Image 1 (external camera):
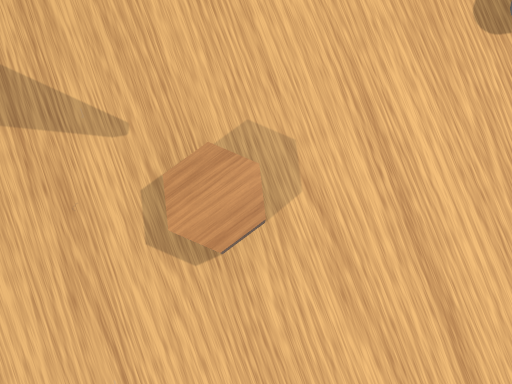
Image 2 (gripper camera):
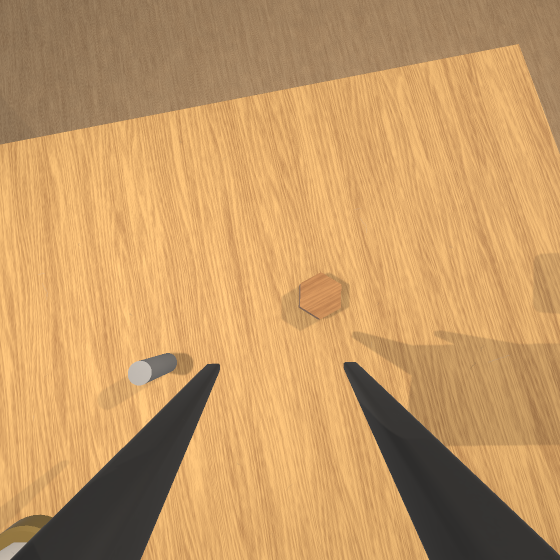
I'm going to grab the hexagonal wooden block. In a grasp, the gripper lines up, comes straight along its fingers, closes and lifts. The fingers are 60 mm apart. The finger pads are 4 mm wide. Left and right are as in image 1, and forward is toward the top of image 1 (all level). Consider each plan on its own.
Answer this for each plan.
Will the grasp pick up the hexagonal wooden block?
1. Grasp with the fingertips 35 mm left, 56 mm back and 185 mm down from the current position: Yes.
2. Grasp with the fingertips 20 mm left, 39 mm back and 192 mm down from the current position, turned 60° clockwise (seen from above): No.
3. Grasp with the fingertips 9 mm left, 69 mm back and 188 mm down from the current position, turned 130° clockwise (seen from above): No.
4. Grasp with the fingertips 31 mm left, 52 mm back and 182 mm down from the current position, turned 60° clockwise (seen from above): Yes.
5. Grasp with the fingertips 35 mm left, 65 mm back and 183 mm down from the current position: Yes.
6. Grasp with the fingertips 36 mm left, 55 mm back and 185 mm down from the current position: Yes.
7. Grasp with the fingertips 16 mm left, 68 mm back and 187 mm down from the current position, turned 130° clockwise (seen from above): No.
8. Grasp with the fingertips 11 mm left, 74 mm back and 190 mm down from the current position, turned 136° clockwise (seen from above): No.
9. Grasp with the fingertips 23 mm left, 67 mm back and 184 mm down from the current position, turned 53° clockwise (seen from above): No.
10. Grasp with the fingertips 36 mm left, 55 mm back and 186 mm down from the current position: Yes.
